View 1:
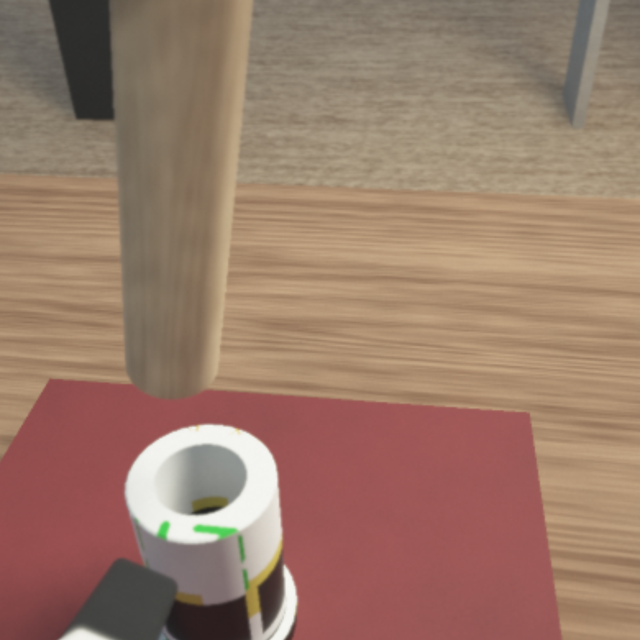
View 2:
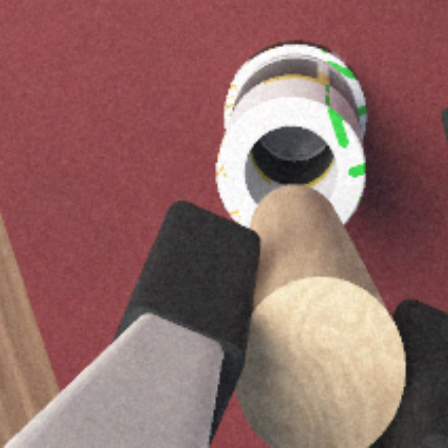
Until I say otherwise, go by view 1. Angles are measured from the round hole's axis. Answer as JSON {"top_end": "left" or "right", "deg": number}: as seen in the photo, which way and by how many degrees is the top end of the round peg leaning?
{"top_end": "right", "deg": 7.8}
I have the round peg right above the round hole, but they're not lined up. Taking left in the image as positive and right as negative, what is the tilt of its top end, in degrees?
-7.8°
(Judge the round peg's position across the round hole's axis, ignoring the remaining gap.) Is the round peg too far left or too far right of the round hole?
left
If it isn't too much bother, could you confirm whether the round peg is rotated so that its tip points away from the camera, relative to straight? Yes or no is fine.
Yes
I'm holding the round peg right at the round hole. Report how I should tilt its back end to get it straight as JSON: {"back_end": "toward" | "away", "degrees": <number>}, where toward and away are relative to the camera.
{"back_end": "away", "degrees": 10.3}
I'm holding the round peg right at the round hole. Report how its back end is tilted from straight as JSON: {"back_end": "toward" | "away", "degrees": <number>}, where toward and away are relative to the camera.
{"back_end": "toward", "degrees": 10.3}
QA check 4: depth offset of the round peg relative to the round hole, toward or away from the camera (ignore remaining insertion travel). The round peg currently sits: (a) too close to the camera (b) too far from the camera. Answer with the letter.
a
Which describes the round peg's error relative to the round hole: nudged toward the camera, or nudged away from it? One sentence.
It's nudged toward the camera.
